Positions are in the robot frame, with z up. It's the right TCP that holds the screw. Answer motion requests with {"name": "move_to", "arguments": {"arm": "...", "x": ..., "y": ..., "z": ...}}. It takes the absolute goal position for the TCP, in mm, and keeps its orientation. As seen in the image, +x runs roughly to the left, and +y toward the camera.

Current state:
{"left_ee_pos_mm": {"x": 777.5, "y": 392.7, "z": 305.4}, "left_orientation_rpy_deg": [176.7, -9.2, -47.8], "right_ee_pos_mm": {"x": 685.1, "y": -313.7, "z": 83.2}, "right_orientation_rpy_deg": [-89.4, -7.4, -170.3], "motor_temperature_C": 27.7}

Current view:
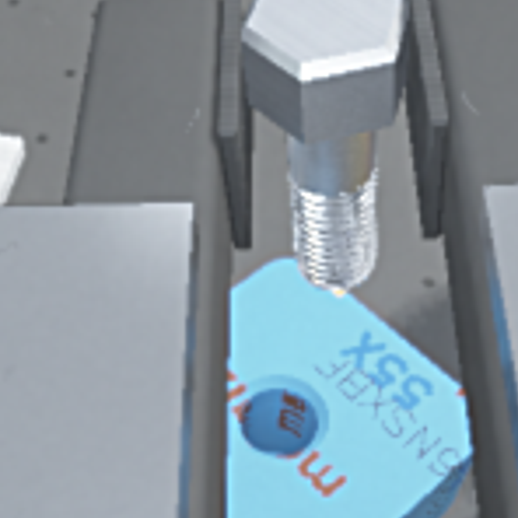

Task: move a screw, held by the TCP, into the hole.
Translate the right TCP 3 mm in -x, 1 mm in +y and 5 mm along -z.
{"name": "move_to", "arguments": {"arm": "right", "x": 682.1, "y": -312.7, "z": 78.2}}
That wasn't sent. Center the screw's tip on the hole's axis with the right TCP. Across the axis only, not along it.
{"name": "move_to", "arguments": {"arm": "right", "x": 689.0, "y": -305.8, "z": 83.2}}
